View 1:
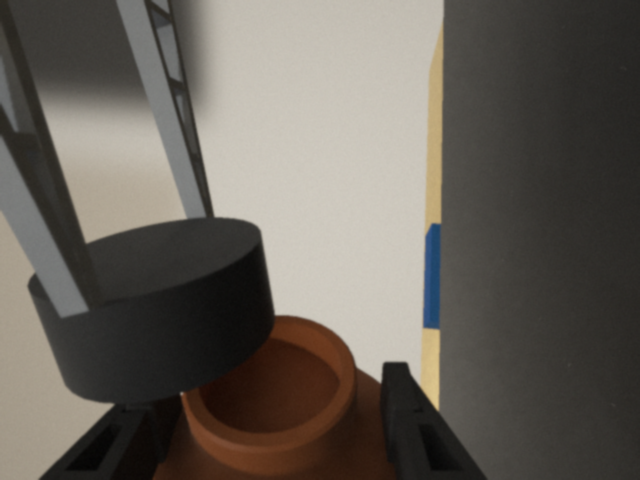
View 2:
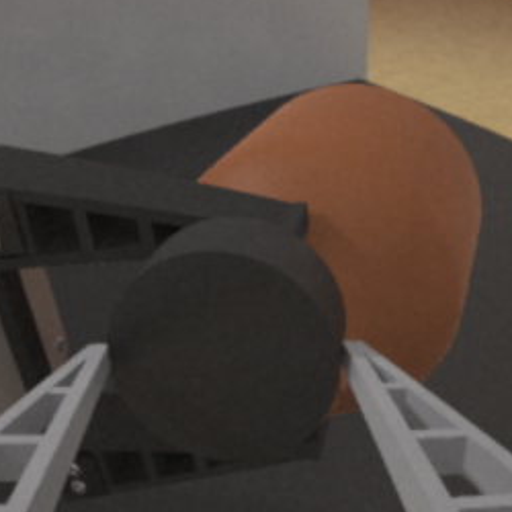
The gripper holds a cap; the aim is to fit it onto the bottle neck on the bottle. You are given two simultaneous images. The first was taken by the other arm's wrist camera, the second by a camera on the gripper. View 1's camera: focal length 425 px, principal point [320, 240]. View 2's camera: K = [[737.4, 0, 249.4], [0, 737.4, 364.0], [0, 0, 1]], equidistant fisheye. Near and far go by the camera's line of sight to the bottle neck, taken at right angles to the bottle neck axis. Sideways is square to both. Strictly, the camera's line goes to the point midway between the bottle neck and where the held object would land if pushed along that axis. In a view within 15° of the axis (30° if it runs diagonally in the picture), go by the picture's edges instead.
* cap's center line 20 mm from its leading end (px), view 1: [155, 255]
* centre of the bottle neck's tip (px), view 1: [271, 369]
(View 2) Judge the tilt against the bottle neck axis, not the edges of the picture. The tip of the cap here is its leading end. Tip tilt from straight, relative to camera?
11.2° away from the camera.
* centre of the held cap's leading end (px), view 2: [239, 318]
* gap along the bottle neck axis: 10.3 mm
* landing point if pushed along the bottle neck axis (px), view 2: [255, 295]
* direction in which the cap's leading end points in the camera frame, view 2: [0.17, -0.48, 0.86]
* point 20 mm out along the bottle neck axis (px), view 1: [264, 306]
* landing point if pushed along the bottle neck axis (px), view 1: [183, 364]
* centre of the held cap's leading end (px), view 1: [175, 333]
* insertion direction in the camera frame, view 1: [0.01, 0.86, 0.51]
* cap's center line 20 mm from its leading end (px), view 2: [221, 360]
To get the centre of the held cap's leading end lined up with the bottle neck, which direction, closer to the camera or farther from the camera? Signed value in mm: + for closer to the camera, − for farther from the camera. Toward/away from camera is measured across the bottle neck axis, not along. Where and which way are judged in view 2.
-19.3
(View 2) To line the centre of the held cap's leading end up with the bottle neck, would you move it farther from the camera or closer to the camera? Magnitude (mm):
farther, 19.3 mm
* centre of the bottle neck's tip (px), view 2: [259, 371]
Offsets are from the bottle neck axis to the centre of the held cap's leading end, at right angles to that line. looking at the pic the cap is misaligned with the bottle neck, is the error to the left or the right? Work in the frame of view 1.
to the left
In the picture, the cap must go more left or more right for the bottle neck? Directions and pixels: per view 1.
More right
